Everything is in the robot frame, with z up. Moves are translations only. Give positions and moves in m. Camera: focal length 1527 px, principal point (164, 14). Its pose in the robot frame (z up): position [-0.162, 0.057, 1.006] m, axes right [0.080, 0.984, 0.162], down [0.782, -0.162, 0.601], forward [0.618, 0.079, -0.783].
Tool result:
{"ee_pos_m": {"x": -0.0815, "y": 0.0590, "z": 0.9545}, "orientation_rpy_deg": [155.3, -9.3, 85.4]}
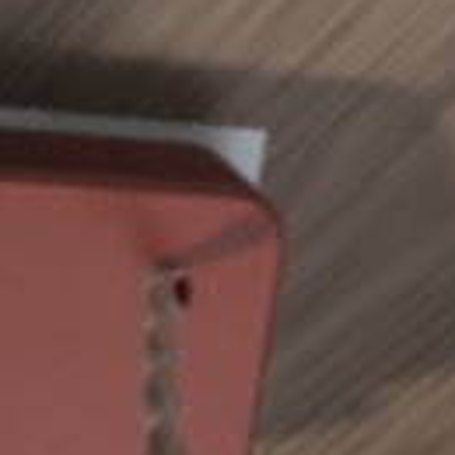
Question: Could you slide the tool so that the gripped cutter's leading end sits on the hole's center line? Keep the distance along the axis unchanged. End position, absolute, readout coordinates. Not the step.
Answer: {"x": -0.0792, "y": 0.0597, "z": 0.9555}
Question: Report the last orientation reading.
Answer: [155.3, -9.3, 85.4]
